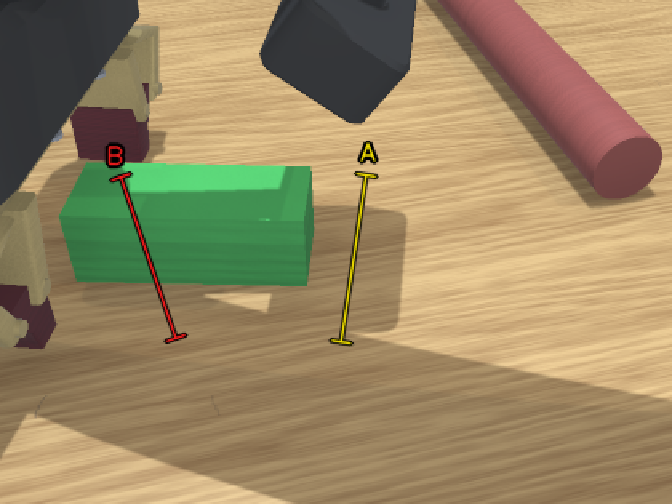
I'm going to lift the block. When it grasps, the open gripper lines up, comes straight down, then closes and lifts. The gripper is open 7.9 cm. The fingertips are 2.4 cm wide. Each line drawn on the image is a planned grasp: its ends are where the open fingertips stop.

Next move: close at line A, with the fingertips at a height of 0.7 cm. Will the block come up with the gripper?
No.
